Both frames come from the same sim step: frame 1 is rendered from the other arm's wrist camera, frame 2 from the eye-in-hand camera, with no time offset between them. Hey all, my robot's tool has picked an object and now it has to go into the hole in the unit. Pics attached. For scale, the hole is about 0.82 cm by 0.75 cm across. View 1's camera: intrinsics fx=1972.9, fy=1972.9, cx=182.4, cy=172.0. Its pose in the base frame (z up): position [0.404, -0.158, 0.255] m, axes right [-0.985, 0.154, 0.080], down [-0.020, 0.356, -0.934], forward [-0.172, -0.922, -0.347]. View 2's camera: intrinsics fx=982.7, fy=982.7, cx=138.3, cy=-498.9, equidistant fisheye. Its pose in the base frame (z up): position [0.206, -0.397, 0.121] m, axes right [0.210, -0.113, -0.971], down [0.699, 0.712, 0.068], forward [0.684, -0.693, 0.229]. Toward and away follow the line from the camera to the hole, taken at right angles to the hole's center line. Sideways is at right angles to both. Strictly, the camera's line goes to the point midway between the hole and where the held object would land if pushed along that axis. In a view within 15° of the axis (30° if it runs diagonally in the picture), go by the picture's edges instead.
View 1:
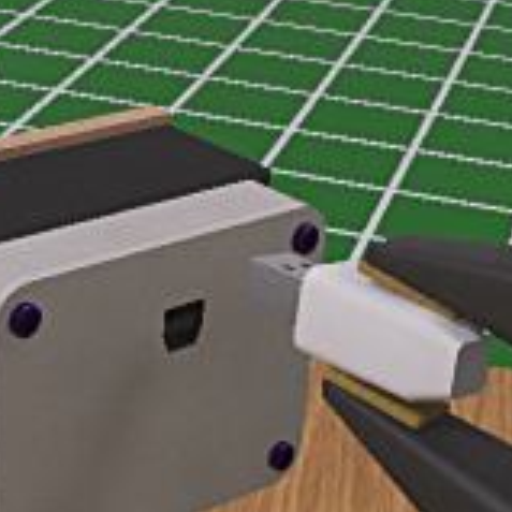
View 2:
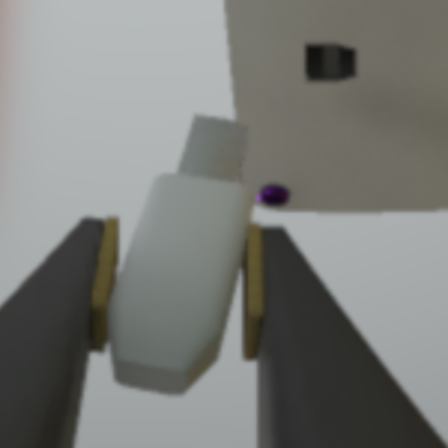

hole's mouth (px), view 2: (331, 63)
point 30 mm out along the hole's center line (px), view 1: (324, 402)
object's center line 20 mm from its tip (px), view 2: (188, 251)
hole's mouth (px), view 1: (183, 326)
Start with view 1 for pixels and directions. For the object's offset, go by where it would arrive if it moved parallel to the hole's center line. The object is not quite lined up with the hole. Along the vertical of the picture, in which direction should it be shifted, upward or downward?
Downward
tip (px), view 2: (221, 135)
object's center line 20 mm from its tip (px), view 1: (366, 322)
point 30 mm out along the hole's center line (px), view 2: (315, 224)
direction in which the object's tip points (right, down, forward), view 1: [-0.67, -0.27, 0.69]
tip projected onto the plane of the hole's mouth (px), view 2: (236, 59)
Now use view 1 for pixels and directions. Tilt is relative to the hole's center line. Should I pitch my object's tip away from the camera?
No.
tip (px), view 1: (265, 278)
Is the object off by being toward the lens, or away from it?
Toward the lens, 6.7 mm.
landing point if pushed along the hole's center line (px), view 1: (193, 243)
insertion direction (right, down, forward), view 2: [0.21, -0.21, 0.96]
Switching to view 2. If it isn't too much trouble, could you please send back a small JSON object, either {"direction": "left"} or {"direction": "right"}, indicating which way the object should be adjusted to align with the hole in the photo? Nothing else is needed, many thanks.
{"direction": "right"}
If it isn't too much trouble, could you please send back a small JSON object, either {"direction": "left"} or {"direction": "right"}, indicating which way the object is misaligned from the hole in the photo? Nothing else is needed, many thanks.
{"direction": "left"}
